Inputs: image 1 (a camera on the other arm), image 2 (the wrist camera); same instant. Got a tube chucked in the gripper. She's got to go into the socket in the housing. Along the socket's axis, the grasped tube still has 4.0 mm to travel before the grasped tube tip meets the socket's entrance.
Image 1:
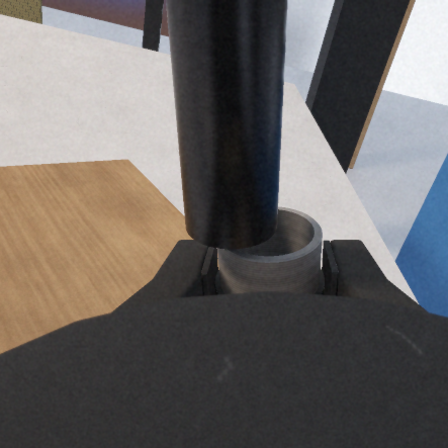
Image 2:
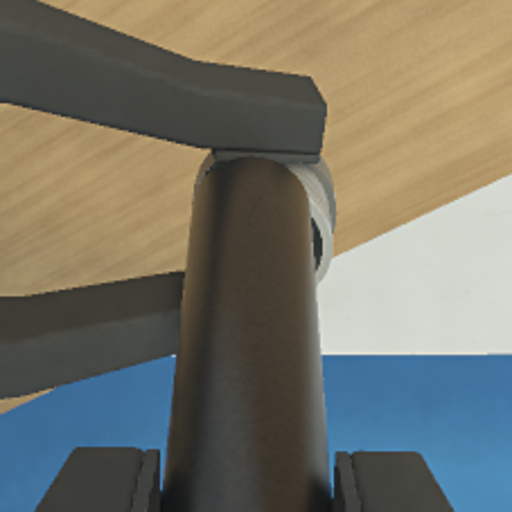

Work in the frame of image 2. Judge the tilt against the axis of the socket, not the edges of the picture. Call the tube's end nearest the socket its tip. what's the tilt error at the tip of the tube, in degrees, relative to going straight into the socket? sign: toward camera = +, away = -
+2°
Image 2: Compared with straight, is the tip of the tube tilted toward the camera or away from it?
The tip is tilted 2° toward the camera.
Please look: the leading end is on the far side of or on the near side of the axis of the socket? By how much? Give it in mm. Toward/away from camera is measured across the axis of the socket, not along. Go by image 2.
9.2 mm to the near side
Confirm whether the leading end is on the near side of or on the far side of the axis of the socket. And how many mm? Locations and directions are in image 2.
9.2 mm to the near side
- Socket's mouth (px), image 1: (269, 230)
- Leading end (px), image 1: (231, 224)
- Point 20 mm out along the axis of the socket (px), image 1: (268, 153)
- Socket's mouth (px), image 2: (264, 249)
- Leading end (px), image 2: (251, 213)
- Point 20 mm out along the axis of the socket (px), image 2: (264, 301)
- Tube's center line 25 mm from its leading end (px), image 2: (250, 283)
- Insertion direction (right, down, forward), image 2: [0.00, -0.64, 0.76]
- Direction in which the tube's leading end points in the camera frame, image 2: [0.00, -0.67, 0.74]
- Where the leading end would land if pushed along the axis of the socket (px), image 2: (251, 204)
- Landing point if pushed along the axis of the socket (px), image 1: (232, 238)
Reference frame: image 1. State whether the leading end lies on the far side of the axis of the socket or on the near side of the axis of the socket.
Near side
